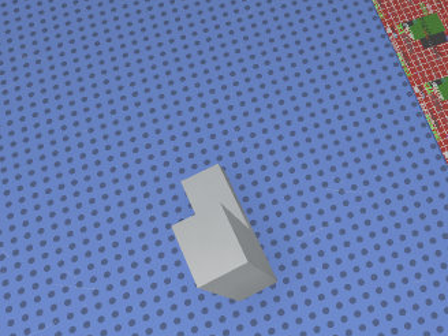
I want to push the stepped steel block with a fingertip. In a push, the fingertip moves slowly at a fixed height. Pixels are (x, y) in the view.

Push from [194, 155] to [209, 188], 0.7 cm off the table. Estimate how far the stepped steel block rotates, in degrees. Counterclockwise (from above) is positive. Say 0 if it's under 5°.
0
